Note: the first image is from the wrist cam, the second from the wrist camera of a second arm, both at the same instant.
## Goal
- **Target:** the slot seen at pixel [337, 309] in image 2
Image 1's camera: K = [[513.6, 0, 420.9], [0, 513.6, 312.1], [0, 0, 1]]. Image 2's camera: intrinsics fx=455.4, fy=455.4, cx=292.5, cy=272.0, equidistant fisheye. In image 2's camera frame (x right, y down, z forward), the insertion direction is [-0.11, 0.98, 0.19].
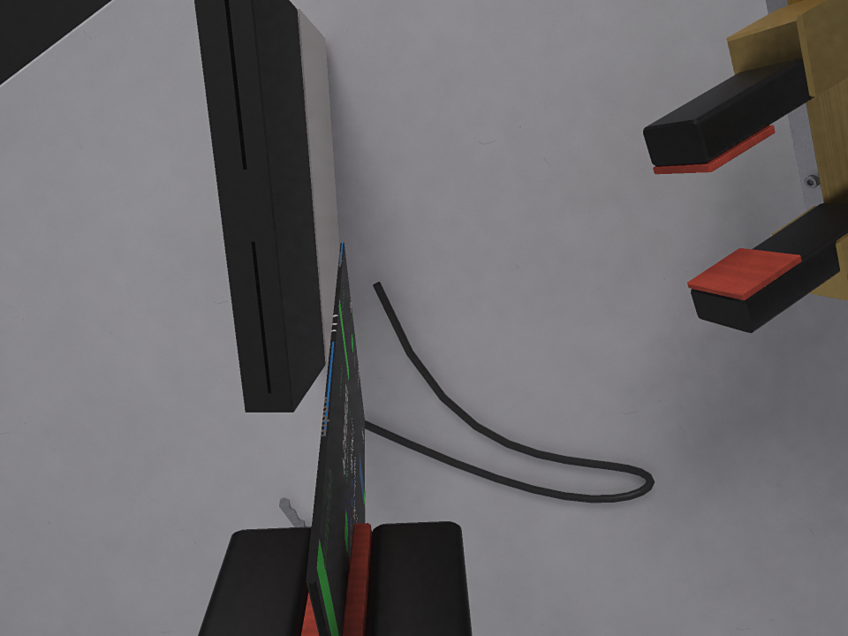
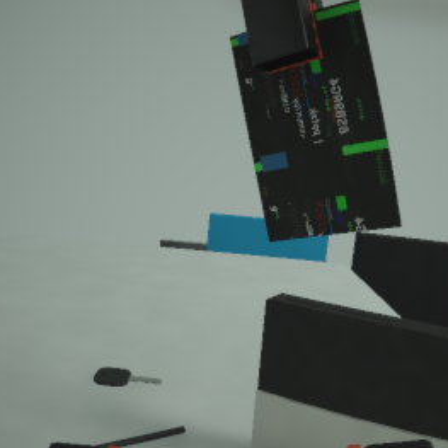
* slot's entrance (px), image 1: (261, 320)
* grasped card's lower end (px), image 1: (353, 338)
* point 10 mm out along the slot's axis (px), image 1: (250, 328)
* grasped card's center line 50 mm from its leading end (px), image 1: (349, 485)
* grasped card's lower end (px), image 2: (332, 234)
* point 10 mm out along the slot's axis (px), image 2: (340, 289)
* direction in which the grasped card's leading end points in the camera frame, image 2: [0.18, 0.96, 0.22]
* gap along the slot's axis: 39.9 mm
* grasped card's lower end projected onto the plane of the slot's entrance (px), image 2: (319, 333)
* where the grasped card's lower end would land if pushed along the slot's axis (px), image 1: (375, 303)
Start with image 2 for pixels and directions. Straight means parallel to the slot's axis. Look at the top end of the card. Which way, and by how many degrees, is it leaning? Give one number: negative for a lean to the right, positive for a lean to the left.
+17°
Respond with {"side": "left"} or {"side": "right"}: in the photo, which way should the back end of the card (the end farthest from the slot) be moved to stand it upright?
{"side": "right"}
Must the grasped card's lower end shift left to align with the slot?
no
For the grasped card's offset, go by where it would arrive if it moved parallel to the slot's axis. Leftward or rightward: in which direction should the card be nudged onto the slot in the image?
Rightward
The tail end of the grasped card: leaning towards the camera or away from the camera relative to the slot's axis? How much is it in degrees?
towards, 4 degrees
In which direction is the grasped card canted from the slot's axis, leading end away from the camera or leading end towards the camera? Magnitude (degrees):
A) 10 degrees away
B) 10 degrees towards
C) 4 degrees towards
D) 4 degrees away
D
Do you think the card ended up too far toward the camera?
Yes
